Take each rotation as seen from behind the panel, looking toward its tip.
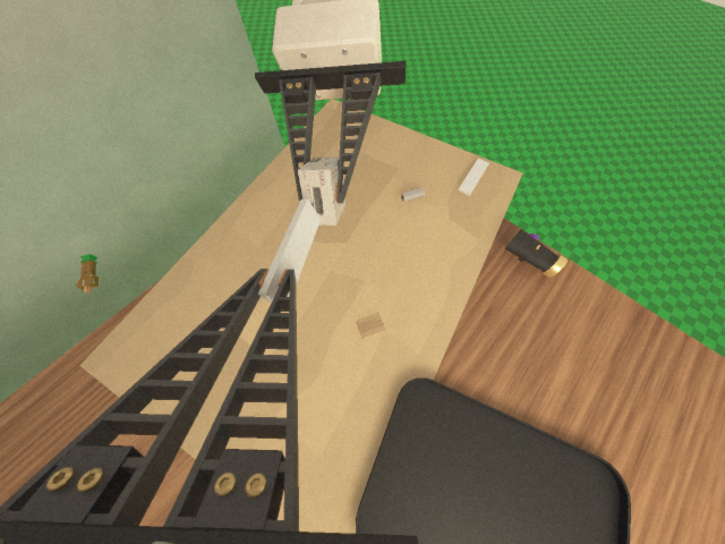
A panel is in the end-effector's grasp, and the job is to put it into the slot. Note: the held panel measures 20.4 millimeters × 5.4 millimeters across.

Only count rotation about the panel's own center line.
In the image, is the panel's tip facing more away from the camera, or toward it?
away

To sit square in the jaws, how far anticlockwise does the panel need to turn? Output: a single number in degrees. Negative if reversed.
-19
